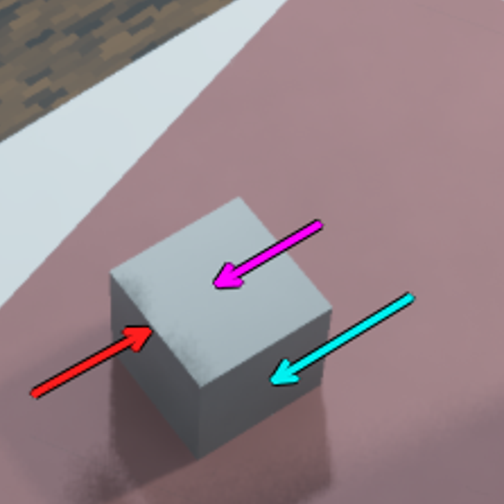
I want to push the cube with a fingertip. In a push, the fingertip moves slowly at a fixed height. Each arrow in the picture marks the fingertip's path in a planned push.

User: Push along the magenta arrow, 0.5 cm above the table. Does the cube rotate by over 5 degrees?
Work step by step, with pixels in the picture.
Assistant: The push goes from (318, 224) to (218, 283).
In the picture, it goes mostly left.
The center of mass is at (218, 329). Projected to the push's height, it's at (216, 361).
The push's line passes above the center of mass.
Pushing left, above the center of mass, turns it counterclockwise.
Answer: Yes
